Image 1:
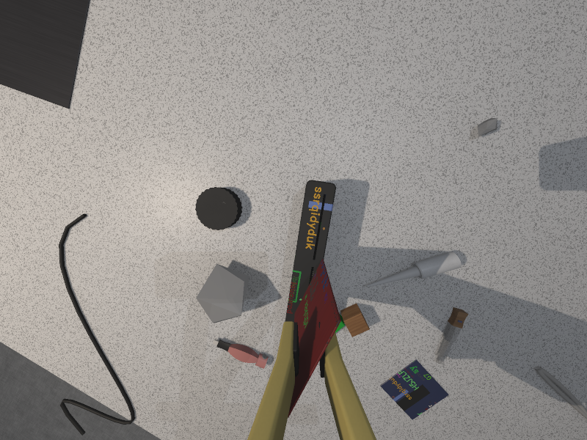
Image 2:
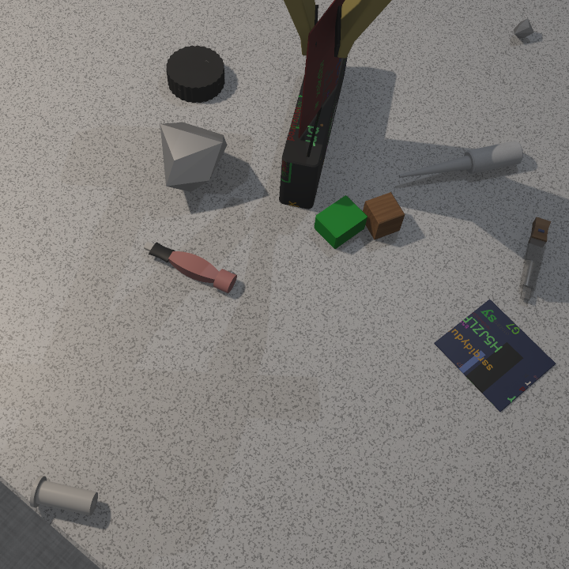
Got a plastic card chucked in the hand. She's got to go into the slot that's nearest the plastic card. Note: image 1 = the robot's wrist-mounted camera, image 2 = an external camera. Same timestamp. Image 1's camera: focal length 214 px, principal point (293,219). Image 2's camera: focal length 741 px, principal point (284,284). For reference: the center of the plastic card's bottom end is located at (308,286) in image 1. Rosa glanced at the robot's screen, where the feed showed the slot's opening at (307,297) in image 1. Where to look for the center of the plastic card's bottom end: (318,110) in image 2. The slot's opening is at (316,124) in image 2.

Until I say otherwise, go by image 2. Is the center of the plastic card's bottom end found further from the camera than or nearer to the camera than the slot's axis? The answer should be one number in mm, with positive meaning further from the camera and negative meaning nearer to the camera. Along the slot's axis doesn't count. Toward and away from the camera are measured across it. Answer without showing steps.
10.5
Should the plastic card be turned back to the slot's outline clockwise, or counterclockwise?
counterclockwise
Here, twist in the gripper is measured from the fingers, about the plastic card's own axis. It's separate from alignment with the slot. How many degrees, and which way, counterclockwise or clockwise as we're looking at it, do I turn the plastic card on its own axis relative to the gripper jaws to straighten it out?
27.0 degrees counterclockwise
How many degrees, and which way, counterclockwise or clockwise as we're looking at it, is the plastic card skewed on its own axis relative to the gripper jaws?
27.0 degrees clockwise
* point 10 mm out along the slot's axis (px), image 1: (307,303)
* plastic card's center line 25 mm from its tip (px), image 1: (309,301)
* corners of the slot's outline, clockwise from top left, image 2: (322,93), (325,94), (309,156), (306,156)
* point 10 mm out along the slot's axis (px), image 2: (317,113)
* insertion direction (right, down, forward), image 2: [-0.05, 0.48, 0.88]
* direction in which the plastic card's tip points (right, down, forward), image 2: [-0.05, 0.48, 0.88]
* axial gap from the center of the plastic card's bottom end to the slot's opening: 1.4 mm
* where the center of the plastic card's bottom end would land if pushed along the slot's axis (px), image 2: (318,112)
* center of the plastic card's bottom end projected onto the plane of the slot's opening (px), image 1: (308,285)
